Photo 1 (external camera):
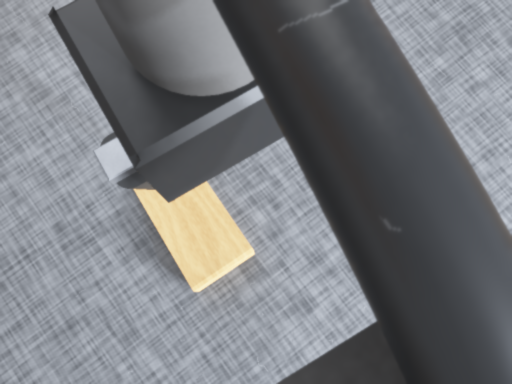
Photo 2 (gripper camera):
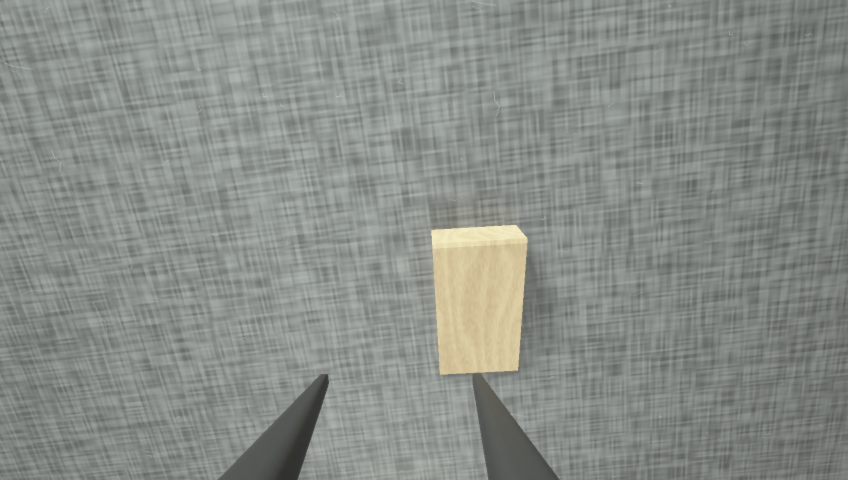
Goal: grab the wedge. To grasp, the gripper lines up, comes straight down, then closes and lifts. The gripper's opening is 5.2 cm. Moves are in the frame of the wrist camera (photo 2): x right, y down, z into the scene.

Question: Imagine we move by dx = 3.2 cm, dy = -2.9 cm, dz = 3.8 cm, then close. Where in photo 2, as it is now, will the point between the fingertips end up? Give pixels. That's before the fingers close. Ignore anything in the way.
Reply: [475, 287]

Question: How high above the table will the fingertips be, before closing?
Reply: 0.7 cm

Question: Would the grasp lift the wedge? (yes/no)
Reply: yes
